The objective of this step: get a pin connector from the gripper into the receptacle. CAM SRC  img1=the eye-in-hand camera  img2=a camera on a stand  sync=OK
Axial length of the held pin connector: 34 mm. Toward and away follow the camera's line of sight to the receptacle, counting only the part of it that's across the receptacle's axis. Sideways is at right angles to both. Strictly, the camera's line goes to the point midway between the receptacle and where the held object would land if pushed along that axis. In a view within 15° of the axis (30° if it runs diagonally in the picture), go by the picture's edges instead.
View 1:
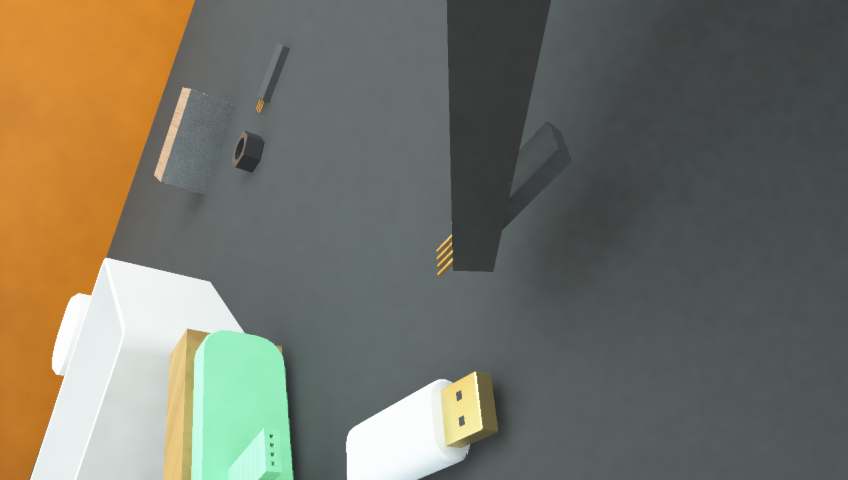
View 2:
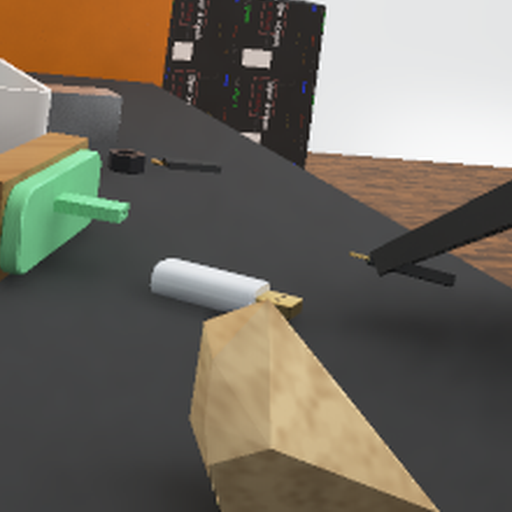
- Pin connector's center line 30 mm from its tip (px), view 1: (543, 156)
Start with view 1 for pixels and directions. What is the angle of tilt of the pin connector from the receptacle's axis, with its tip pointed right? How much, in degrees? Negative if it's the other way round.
-2
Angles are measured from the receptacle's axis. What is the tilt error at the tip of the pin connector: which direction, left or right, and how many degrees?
Left, 2°
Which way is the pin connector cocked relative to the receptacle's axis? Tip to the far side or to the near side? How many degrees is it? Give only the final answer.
Near side, 6 degrees
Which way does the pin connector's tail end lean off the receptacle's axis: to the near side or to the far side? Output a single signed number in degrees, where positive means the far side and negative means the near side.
+6
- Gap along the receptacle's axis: 76 mm
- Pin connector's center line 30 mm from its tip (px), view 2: (440, 278)
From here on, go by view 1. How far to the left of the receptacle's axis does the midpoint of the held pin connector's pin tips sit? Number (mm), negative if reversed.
0
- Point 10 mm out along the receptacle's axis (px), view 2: (152, 218)
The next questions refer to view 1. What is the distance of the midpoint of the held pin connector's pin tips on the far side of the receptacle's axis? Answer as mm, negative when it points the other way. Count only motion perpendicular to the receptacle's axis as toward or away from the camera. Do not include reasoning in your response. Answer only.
0
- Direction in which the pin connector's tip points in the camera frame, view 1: [-0.61, 0.65, 0.45]
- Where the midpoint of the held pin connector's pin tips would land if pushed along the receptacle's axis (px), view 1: (272, 449)
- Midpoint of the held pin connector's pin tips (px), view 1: (438, 263)
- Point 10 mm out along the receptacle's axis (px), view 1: (290, 430)
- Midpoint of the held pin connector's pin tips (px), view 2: (349, 253)
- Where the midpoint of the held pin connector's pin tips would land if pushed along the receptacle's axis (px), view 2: (124, 213)
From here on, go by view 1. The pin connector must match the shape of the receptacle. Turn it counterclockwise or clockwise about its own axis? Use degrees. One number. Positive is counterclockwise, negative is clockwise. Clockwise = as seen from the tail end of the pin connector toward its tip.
+16
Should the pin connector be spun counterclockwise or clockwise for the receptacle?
Counterclockwise
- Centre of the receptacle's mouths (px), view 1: (272, 449)
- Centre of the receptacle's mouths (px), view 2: (124, 213)
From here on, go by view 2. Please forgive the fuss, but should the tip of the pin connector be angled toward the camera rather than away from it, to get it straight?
No
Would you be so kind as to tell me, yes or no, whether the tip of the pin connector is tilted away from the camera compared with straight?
No
